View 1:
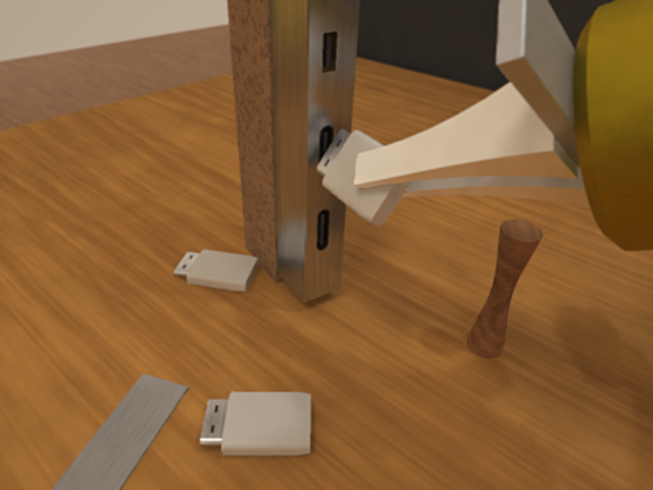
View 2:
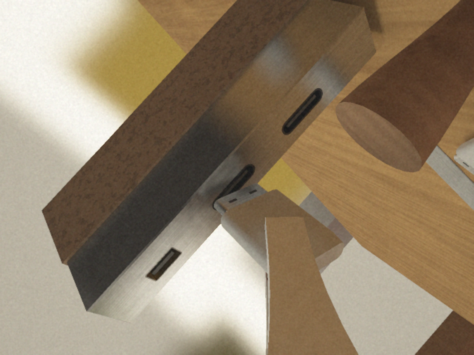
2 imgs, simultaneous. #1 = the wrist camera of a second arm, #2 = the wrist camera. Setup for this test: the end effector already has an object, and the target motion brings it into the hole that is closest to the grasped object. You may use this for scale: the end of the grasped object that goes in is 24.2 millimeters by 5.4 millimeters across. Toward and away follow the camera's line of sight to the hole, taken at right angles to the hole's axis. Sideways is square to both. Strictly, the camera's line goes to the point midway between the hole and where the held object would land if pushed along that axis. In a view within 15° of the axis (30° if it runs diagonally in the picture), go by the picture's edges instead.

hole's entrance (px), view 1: x=325, y=151
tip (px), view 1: x=331, y=151
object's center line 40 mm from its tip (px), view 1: x=381, y=187
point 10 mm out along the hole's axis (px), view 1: x=337, y=159
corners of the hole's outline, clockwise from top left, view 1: x=321, y=128, x=332, y=126, x=330, y=172, x=320, y=175
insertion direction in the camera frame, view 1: [-0.54, -0.50, 0.68]
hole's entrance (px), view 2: x=233, y=187
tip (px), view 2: x=236, y=195
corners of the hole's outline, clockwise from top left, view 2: x=249, y=163, x=255, y=170, x=218, y=210, x=211, y=204
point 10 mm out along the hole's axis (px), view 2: x=246, y=198
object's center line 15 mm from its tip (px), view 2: x=257, y=213
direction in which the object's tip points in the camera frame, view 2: [-0.58, -0.48, 0.66]
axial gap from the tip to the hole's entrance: 4.6 mm
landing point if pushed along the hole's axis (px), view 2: x=231, y=190
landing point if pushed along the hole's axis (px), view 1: x=326, y=148

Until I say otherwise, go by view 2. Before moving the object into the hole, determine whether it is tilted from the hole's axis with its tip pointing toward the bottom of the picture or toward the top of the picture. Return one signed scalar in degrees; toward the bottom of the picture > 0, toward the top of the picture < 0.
0.7

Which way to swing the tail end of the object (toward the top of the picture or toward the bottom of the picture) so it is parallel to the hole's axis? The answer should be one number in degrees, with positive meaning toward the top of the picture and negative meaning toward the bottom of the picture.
-0.7

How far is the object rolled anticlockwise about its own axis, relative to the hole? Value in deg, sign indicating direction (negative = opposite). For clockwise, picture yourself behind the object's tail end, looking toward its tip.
-35.6
